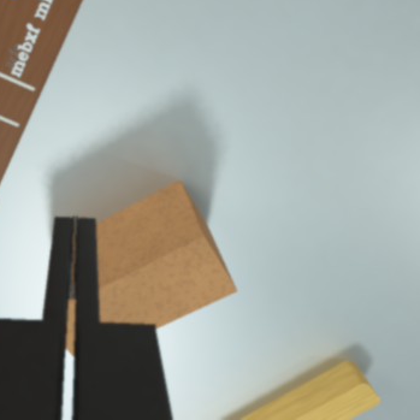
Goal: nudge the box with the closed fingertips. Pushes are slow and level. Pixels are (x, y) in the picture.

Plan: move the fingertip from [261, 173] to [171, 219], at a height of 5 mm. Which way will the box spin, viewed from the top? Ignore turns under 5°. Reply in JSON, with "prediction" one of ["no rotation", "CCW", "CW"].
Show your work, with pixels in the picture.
In the picture, it goes mostly left.
The center of mass is at [132, 267]. Projected to the push's height, it's at [128, 240].
The push's line passes through the center of mass.
Pushing left, through the center of mass, slides it with almost no turn.
Answer: {"prediction": "no rotation"}
